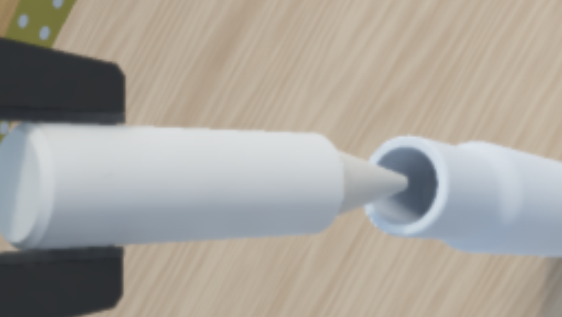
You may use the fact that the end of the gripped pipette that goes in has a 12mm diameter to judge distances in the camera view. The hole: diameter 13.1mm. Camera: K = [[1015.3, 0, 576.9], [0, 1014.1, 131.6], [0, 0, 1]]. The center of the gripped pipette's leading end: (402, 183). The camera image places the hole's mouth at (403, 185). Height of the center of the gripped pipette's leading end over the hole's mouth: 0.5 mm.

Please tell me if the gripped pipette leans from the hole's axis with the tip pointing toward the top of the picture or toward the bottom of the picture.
up
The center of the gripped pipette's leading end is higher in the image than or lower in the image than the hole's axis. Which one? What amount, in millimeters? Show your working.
Tip at (402, 183), hole at (403, 185)
Gap along the axis ≈ 0.5 mm
Pushed straight in, it lands at (404, 183)
Its miss has a component of 2.8 px toward the top of the picture
Scale that way ≈ 6.12 px/mm
Offset = 2.8 / 6.12 = 0.5 mm
So: higher, 0.5 mm
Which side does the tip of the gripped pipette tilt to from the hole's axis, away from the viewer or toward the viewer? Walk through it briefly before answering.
Tip at (402, 183)
50 mm back along its center line: (102, 185)
If it were straight, that would be at (176, 147)
The difference has a component of 77.9 px away from the viewer
At about 6.23 px/mm, that's 77.9 / 6.23 = 12.5 mm
Its back end leans asin(12.5 / 50) = 14° that way, so its tip points toward the viewer
So: toward
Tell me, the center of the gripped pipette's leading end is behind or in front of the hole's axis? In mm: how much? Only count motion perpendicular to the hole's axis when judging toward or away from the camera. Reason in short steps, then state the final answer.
Tip at (402, 183), hole at (403, 185)
Gap along the axis ≈ 0.5 mm
Pushed straight in, it lands at (404, 183)
Its miss has a component of 0.9 px toward the viewer
Scale that way ≈ 5.24 px/mm
Offset = 0.9 / 5.24 = 0.2 mm
So: in front, 0.2 mm
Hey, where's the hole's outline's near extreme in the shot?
(437, 191)
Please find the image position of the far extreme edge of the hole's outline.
(369, 180)
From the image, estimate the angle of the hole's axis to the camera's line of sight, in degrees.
32°
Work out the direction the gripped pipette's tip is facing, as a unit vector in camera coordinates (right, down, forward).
[0.61, 0.03, 0.79]
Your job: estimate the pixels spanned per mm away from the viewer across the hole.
5.2
